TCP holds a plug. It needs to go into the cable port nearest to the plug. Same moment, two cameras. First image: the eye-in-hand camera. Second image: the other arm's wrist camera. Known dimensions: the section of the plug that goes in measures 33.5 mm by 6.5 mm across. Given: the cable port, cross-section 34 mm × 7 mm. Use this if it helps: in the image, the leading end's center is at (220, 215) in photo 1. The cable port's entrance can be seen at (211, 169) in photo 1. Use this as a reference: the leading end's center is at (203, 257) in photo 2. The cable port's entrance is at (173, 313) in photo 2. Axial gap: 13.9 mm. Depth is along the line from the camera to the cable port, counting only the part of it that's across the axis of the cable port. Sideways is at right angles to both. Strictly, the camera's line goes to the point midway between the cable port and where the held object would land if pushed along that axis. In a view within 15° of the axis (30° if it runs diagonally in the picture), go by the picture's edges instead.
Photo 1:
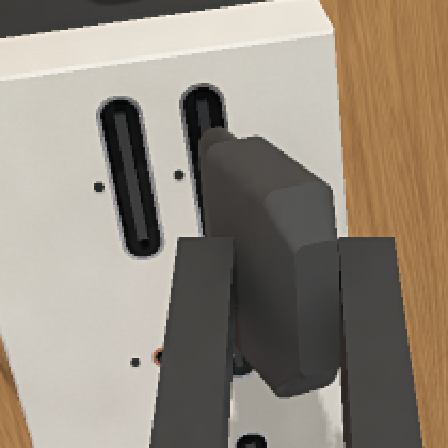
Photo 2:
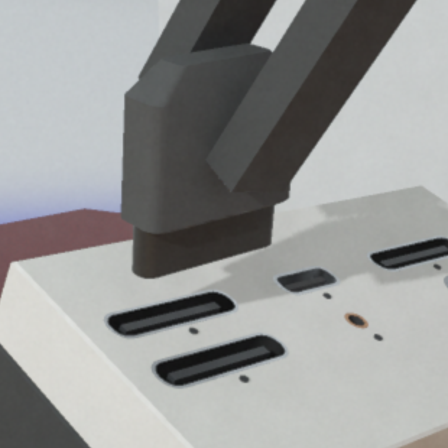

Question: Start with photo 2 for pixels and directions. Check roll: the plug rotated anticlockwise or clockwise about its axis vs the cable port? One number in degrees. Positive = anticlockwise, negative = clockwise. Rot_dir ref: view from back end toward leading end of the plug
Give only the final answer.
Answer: -5
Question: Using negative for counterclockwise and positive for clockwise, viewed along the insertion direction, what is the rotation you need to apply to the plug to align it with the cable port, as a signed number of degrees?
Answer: -5°
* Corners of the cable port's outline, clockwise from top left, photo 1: (181, 91), (219, 85), (239, 241), (204, 246)
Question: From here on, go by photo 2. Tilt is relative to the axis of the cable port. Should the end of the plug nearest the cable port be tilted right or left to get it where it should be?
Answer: left
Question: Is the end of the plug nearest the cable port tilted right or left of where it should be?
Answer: right
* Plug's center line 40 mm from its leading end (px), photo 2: (216, 60)
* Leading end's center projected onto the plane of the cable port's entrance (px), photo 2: (181, 311)
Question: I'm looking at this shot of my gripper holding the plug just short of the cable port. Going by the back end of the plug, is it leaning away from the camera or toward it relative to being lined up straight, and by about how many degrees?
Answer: Away from the camera, 4°
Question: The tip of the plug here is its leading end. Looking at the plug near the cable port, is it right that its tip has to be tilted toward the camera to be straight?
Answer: No
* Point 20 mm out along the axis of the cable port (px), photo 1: (222, 222)
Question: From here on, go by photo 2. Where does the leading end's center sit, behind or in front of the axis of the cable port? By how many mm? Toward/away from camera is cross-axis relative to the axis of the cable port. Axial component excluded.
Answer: Behind, 1.8 mm
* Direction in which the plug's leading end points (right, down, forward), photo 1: [-0.40, -0.37, 0.84]
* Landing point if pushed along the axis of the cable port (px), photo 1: (213, 179)
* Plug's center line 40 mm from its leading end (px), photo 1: (315, 306)
